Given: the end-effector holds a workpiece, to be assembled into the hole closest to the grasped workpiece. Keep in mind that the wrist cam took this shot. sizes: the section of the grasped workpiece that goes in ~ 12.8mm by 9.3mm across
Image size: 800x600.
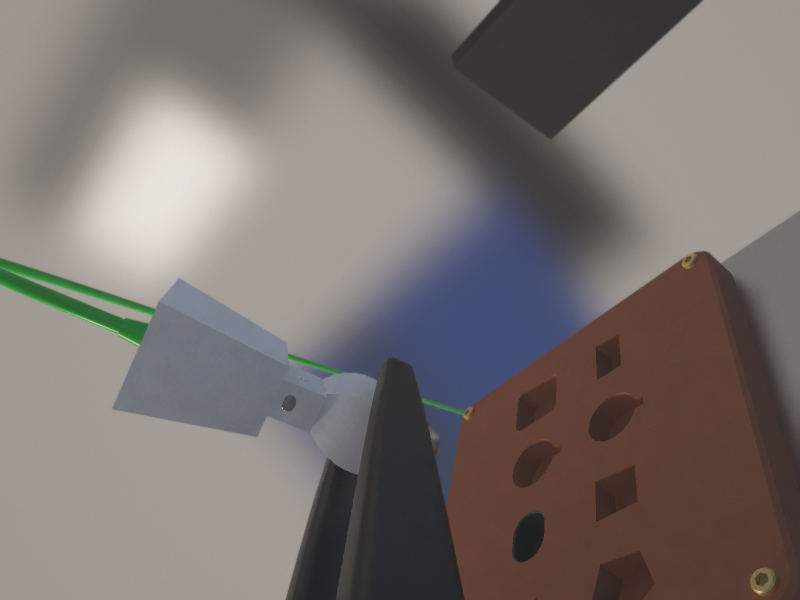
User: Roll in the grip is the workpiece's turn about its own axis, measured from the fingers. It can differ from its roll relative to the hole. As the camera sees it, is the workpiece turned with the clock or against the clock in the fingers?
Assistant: against

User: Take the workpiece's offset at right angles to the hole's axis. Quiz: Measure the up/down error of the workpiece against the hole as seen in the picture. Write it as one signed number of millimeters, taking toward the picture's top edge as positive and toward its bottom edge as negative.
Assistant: +3 mm

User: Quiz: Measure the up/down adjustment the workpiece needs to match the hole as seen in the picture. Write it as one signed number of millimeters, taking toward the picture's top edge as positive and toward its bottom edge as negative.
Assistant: -3 mm

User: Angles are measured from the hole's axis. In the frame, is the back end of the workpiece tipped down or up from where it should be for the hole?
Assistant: down

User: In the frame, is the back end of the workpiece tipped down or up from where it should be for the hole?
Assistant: down

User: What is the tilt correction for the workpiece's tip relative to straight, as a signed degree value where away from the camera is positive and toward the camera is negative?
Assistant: +3°

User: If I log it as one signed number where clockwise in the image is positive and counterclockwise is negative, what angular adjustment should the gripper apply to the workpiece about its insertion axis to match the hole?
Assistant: 34°

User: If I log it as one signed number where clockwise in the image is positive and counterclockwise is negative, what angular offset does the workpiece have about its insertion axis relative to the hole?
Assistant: -34°

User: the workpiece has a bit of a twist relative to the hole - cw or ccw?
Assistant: ccw
